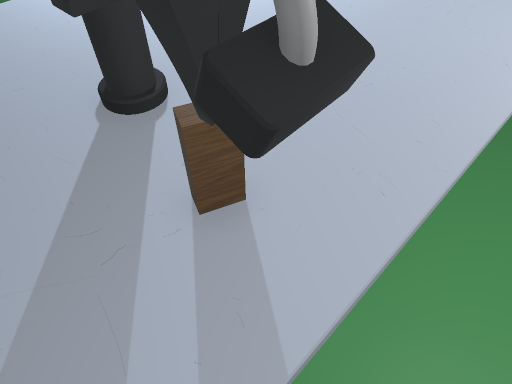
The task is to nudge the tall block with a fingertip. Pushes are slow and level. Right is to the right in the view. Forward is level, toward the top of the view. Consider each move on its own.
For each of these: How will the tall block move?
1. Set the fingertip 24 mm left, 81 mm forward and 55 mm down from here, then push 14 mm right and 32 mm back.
It starts to tip over.
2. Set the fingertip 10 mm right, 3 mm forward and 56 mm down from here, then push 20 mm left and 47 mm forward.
It starts to tip over.
